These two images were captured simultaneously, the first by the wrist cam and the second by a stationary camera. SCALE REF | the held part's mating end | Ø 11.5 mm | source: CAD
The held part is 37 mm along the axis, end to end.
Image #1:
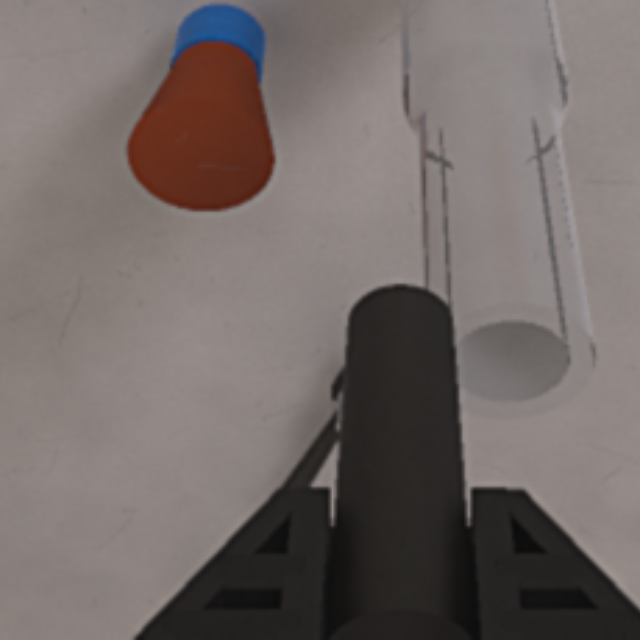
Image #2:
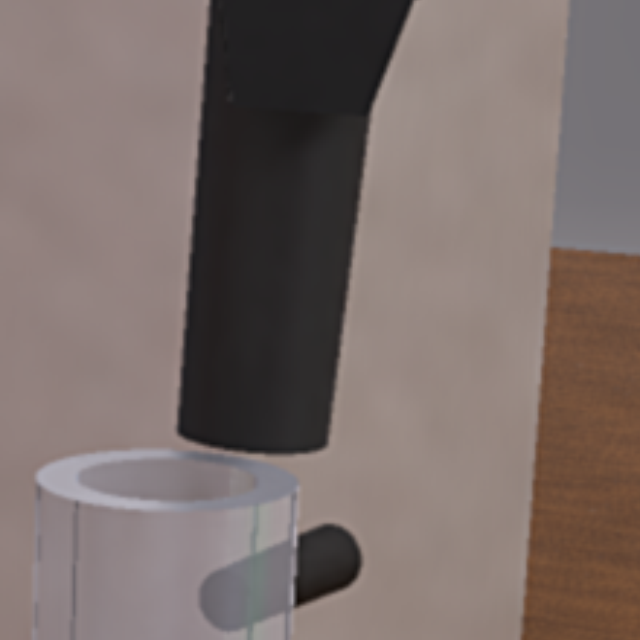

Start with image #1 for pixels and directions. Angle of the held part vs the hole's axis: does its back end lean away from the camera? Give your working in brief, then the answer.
Tip at (400, 324)
30 mm back along its center line: (400, 584)
If it were straight, that would be at (402, 597)
The difference has a component of 12.4 px towards the camera
At about 7.13 px/mm, that's 12.4 / 7.13 = 1.7 mm
Its back end leans asin(1.7 / 30) = 3° that way, so its tip points away from the camera
Answer: No

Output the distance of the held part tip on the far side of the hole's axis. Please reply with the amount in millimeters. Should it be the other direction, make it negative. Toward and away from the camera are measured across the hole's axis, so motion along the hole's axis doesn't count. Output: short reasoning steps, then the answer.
Image #1: tip at (400, 324), hole at (510, 362)
Image #2: tip at (252, 437), hole at (167, 479)
Let g be the gap along the axis, d the offset away from image #1's camera, and s the offset to the right in image #1
s ≈ -11.1 mm
In image #1 it looks -4.6 mm out along the axis: 0.76 g + 0.65 d + 0.03 s = -4.6
In image #2 it looks 5.9 mm across the axis (right is positive): -1.0 d + 0.09 s = 5.9
Solving: g = 0.3 mm, d = -6.9 mm
Answer: -6.9
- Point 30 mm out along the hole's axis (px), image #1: (535, 635)
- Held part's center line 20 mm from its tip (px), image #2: (281, 153)
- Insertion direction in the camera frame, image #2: [-0.01, 0.93, 0.36]
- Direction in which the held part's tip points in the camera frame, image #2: [-0.07, 0.93, 0.35]
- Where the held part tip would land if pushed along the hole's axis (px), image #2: (251, 443)
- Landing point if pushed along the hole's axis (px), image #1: (400, 320)

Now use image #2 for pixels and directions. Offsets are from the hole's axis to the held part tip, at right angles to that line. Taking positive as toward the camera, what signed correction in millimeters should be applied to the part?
+11.8 mm

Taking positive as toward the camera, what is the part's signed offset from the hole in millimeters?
-11.8 mm

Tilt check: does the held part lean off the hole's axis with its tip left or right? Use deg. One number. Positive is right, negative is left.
-3
